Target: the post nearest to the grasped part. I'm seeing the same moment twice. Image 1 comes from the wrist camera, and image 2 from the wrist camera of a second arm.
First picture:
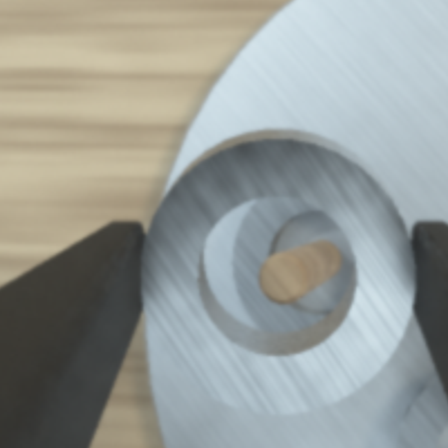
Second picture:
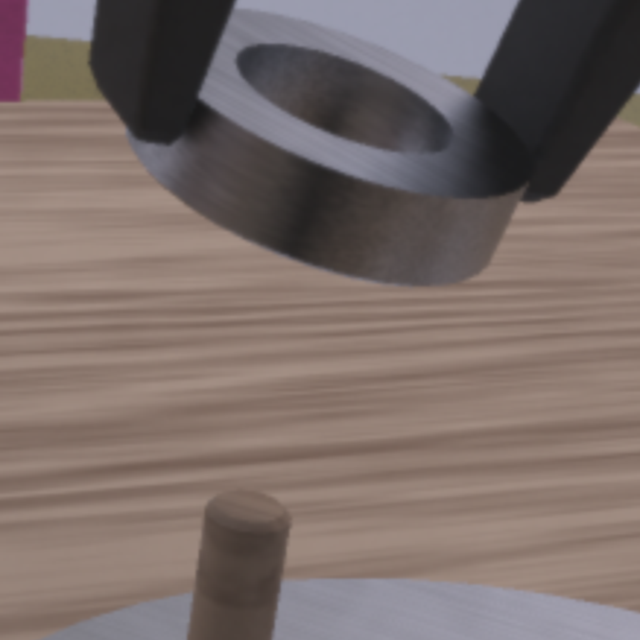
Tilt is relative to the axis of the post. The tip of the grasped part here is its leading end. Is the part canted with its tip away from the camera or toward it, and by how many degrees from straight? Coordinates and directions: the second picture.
Tip away from the camera, 6.4°
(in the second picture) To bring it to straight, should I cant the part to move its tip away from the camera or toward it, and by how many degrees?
Tip toward the camera, 6.4°
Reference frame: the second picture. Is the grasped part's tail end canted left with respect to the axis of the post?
No
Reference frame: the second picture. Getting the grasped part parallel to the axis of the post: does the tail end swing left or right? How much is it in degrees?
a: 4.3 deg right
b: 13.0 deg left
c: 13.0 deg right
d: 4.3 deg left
b
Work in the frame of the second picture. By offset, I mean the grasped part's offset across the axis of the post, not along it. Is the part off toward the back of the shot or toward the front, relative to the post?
Toward the back
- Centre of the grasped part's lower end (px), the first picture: (278, 257)
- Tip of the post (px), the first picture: (282, 279)
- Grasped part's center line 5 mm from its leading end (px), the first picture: (277, 270)
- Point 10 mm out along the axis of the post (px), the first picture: (269, 285)
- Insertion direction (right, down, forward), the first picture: [0.16, 0.21, 0.96]
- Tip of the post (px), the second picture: (249, 505)
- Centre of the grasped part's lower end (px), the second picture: (308, 184)
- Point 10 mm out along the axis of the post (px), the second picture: (267, 383)
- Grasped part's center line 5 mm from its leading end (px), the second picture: (334, 123)
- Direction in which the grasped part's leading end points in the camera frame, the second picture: [-0.29, 0.80, 0.52]
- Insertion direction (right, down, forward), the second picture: [-0.09, 0.91, 0.41]
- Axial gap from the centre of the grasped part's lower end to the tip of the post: 23.8 mm
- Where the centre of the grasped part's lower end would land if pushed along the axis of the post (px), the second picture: (264, 478)
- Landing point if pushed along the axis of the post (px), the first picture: (308, 247)
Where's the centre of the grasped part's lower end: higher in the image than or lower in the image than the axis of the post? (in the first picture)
Higher
